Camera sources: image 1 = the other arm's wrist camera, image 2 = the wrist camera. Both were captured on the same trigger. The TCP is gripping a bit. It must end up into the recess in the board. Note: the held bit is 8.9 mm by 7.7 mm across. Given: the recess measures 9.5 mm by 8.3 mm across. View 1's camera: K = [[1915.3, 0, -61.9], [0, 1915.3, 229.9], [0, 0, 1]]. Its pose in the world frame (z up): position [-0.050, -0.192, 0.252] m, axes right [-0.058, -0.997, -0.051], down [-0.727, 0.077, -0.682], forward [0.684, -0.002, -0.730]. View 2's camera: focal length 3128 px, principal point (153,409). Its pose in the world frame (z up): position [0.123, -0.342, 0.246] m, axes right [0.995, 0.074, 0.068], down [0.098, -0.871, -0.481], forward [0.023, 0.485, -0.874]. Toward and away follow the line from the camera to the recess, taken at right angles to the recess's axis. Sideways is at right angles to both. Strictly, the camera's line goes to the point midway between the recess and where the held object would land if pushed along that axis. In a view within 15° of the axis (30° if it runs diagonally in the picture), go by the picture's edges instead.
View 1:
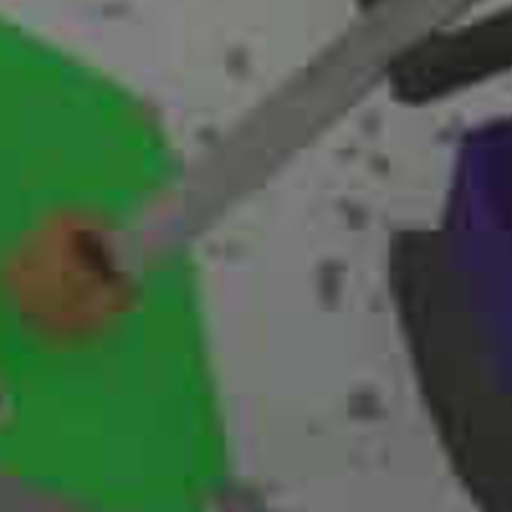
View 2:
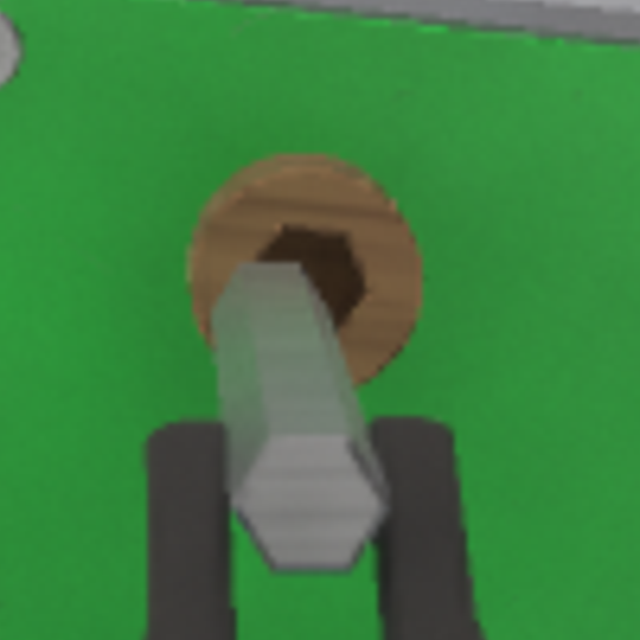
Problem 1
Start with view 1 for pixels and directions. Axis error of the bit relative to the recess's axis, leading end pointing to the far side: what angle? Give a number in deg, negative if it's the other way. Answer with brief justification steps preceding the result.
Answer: If it were straight, the bit would be seen about 59° from end-on
It's seen about 59° from end-on
Its rear end leans 59 - 59 = 0°
Answer: 0
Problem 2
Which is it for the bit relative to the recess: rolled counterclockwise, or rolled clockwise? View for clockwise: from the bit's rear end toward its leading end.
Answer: counterclockwise
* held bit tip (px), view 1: (124,260)
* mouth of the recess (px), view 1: (98,254)
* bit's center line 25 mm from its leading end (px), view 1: (242,159)
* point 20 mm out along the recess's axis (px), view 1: (189,176)
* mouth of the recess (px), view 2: (307,285)
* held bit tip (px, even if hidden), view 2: (269,310)
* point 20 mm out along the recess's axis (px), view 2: (320,328)
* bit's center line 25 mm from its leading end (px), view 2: (281,369)
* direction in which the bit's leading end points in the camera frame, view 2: [0.00, -0.19, 0.98]
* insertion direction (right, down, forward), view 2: [0.00, -0.19, 0.98]
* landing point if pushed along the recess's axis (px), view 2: (267,303)
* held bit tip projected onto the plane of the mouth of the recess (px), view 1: (109,273)
